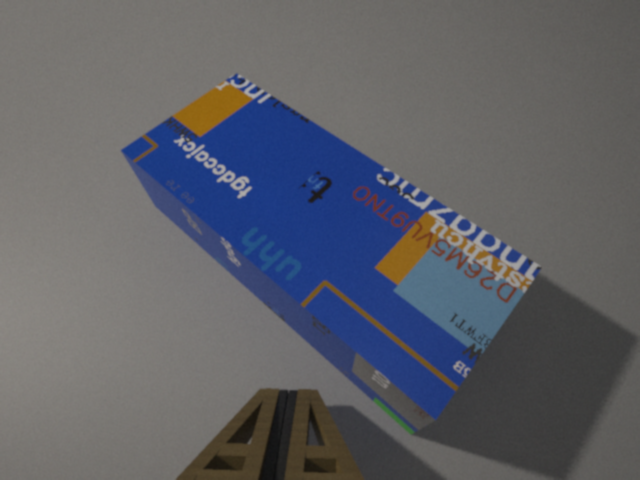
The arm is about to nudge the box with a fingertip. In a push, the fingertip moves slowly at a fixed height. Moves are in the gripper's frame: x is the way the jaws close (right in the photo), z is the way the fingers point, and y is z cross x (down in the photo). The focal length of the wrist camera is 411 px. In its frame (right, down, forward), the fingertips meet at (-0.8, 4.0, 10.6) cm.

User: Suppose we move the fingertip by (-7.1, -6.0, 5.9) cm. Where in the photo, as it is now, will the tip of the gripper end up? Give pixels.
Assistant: (109, 149)

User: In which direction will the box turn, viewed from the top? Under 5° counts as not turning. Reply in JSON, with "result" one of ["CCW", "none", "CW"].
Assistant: {"result": "none"}
